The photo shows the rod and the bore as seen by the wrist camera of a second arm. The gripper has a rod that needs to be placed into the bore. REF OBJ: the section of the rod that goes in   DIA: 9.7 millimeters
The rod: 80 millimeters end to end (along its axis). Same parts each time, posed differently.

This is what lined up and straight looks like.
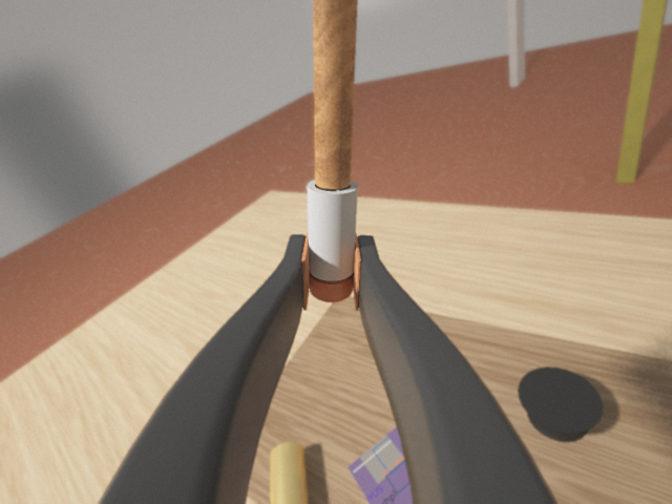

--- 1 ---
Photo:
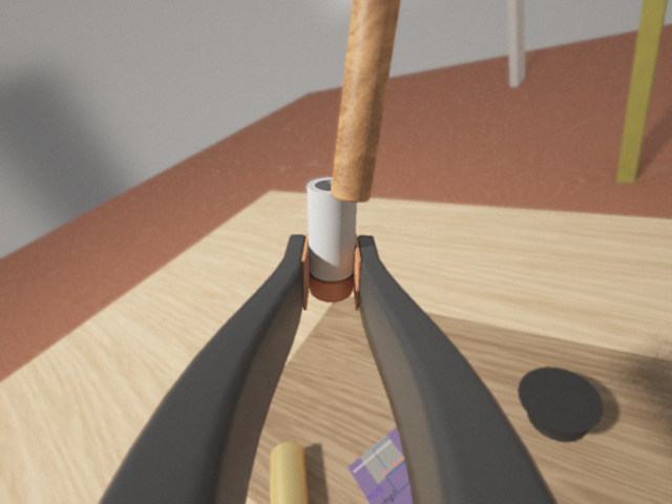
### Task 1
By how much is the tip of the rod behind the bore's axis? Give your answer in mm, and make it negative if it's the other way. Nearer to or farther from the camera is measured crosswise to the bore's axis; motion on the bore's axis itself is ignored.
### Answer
-12.4
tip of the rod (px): (350, 198)
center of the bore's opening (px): (332, 185)
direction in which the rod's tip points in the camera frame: [-0.12, 0.93, 0.34]

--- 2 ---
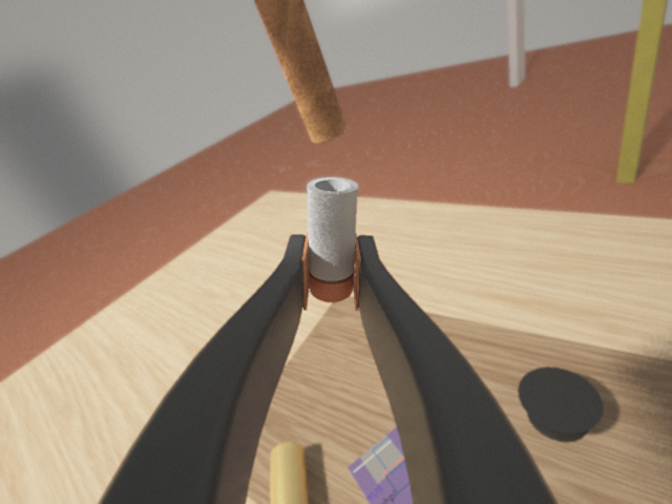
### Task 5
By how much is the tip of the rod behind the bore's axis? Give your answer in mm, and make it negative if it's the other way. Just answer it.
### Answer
-1.3
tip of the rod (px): (330, 135)
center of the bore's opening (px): (332, 185)
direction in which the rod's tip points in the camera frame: [0.35, 0.75, 0.56]

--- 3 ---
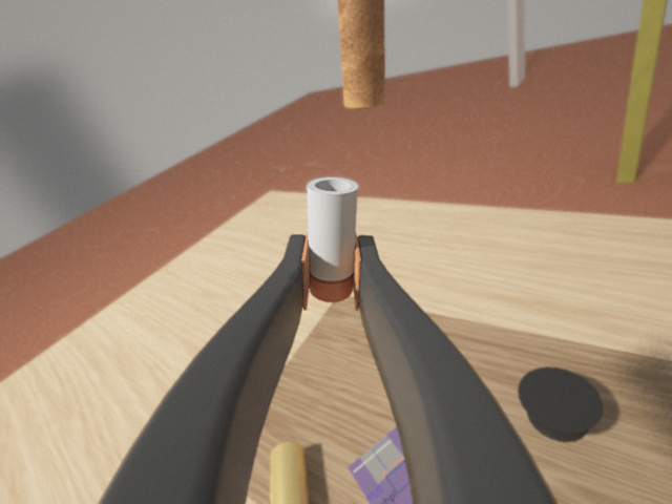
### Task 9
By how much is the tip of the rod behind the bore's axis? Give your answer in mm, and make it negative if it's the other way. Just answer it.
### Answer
-3.8
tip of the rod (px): (364, 106)
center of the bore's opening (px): (332, 185)
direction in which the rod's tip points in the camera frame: [0.08, 0.86, 0.51]

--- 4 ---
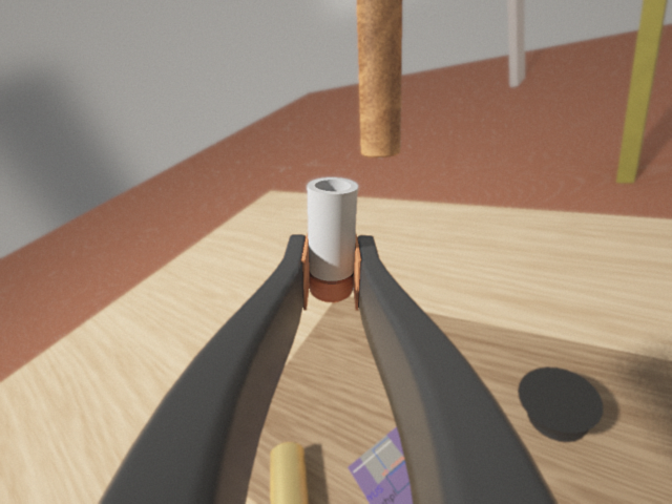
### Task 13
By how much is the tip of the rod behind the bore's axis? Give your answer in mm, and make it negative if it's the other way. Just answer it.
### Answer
-4.8
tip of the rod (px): (380, 154)
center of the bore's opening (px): (332, 185)
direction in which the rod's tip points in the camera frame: [0.06, 0.90, 0.43]

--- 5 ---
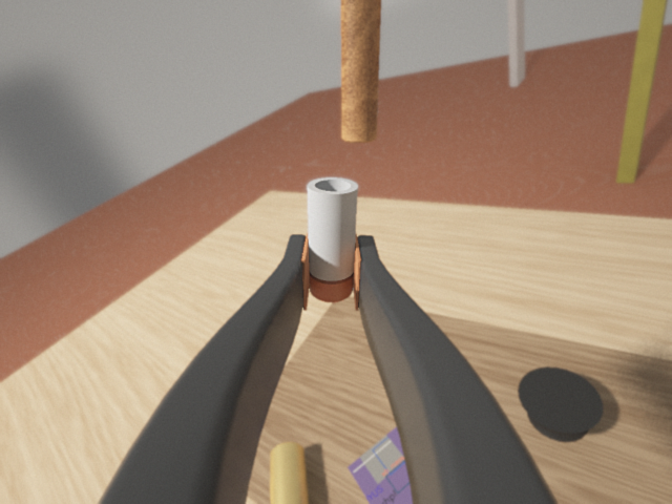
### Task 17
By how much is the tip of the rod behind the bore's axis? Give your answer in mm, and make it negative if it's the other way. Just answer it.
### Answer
7.6
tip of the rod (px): (359, 140)
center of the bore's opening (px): (332, 185)
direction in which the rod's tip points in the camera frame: [0.02, 0.89, 0.46]

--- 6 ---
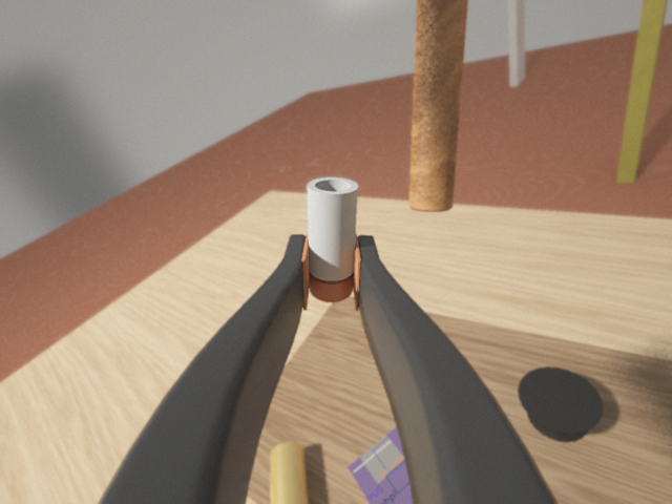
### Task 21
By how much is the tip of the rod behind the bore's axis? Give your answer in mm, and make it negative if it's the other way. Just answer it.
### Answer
-15.4
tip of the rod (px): (430, 208)
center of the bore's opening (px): (332, 185)
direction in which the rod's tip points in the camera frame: [0.02, 0.96, 0.29]
